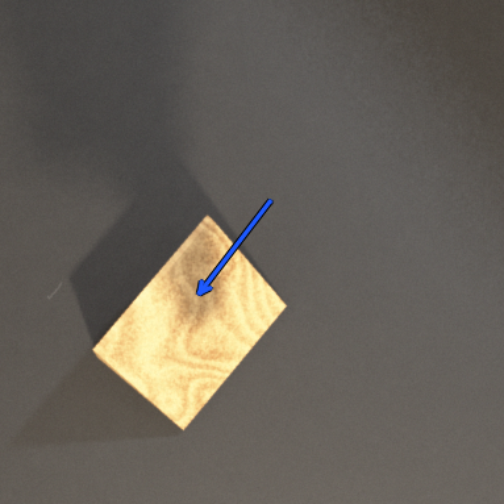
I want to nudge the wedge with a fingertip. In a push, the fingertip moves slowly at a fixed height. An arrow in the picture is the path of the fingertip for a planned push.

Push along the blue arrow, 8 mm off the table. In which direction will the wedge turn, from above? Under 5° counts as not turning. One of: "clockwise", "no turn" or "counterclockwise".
no turn
